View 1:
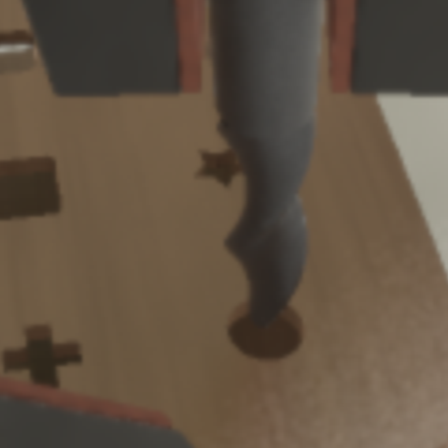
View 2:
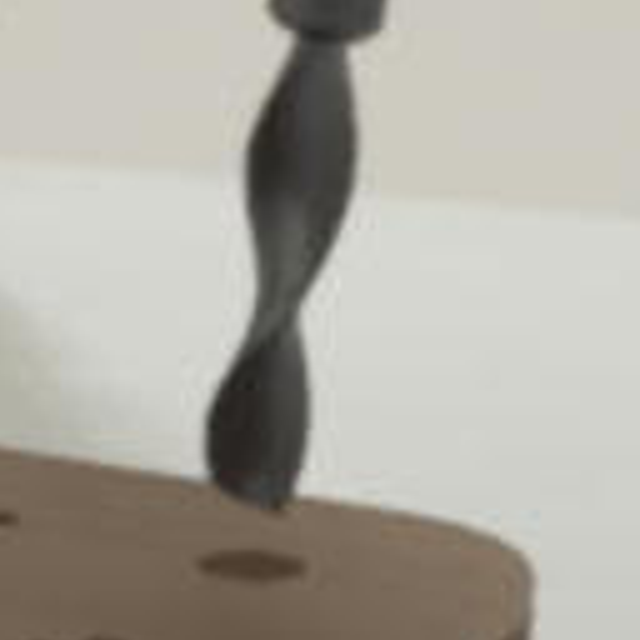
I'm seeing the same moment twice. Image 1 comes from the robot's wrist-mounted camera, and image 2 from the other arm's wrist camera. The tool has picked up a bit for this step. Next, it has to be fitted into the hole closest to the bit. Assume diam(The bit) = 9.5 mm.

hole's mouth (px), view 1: (265, 328)
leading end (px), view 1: (265, 292)
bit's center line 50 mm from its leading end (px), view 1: (265, 42)
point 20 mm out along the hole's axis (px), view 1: (281, 224)
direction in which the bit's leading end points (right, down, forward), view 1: [0.00, 0.45, 0.90]
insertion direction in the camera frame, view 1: [-0.09, 0.62, 0.78]
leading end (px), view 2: (246, 491)
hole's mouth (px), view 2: (251, 565)
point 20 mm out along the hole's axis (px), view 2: (260, 344)
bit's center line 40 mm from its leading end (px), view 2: (320, 41)
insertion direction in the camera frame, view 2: [-0.06, 0.98, 0.21]
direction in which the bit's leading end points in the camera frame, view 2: [-0.18, 0.90, 0.39]
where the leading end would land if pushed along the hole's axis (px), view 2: (243, 566)
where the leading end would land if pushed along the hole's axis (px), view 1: (260, 325)

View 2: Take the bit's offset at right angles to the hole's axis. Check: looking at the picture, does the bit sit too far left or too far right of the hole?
Too far left

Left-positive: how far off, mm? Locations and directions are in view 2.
0.7 mm

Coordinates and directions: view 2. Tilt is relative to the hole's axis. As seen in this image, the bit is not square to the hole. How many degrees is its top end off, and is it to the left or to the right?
6 degrees, to the right

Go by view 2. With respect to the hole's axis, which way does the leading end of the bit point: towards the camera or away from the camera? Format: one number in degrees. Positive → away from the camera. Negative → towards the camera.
+12
